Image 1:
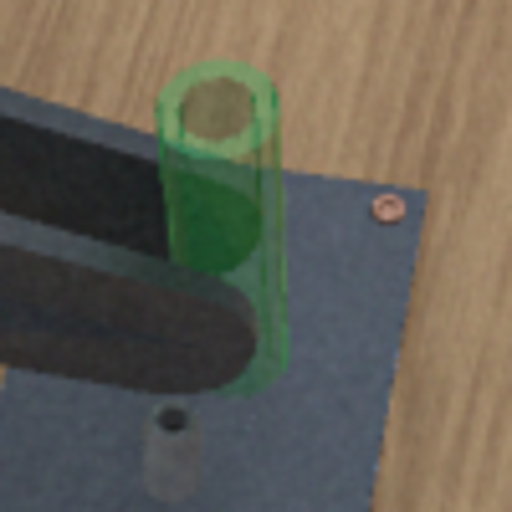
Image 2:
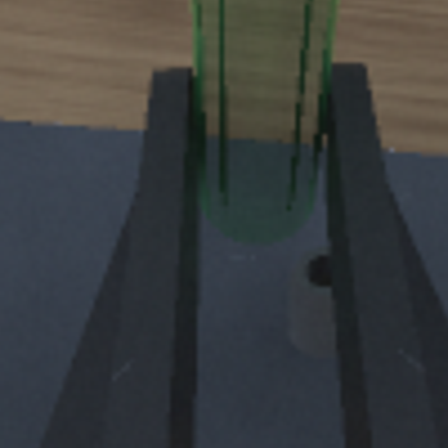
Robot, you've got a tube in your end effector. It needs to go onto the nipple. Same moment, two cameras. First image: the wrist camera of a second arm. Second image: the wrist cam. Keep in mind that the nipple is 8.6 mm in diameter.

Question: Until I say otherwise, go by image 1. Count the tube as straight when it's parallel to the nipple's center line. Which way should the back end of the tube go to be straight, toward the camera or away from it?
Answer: Away from the camera, by 2°.
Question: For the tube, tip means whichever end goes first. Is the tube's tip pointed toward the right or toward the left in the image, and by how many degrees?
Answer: Toward the right, 4°
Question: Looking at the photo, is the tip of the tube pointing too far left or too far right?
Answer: It's pointing too far right.
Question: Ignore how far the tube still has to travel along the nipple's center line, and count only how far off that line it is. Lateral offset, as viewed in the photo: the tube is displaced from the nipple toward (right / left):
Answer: Right
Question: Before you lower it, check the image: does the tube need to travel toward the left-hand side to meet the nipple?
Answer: Yes
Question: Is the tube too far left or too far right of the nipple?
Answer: right
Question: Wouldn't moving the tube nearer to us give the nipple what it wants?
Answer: Yes
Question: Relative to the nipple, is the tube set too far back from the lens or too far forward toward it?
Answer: Too far back from the lens, 7 mm.
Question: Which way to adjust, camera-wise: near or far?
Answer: Near.
